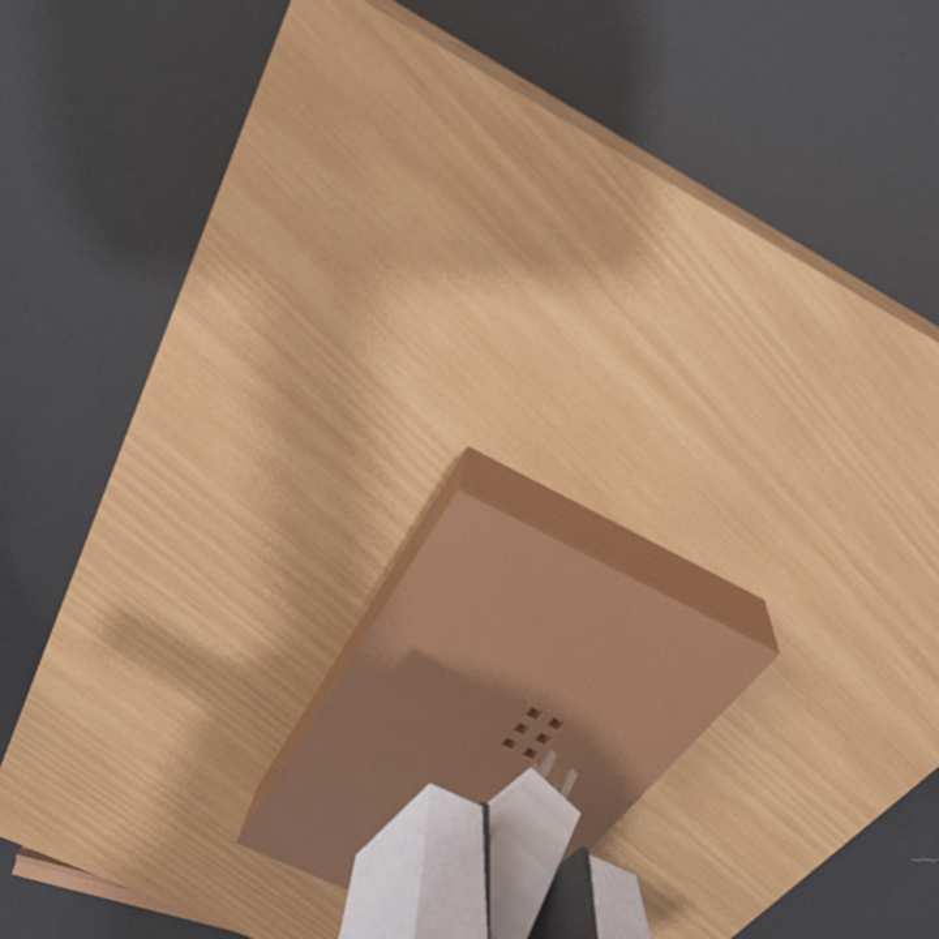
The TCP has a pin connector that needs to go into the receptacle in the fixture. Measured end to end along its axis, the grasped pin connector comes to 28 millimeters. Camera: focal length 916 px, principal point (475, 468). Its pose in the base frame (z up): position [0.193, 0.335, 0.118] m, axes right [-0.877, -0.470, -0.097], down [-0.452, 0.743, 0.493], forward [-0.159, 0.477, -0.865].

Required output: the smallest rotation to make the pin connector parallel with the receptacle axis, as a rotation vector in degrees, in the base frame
[3, -18, 0]
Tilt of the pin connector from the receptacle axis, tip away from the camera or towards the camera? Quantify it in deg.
away, 6 deg
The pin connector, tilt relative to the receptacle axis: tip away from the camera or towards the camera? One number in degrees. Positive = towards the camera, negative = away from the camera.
-6
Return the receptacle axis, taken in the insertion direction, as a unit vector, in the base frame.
[0.00, 0.00, -1.00]
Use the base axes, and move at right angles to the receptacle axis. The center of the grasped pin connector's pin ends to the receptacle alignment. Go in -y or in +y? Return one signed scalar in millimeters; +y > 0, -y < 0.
4.4
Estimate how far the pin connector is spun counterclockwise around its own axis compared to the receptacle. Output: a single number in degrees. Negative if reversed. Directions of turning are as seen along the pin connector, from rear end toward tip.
-7
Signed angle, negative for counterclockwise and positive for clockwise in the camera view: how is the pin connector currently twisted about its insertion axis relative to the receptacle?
7°
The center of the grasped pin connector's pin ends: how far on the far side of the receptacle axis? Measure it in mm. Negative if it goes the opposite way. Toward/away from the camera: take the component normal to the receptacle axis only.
-3.9
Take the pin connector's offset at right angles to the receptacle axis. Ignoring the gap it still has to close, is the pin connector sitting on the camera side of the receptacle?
Yes
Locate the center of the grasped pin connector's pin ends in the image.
(545, 776)
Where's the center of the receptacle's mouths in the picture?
(532, 735)
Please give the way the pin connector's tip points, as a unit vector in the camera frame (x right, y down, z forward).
[0.39, -0.36, 0.84]
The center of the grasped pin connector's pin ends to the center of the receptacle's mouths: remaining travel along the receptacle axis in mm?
10.7 mm
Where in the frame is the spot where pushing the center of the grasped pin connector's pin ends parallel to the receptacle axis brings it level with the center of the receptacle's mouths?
(548, 716)
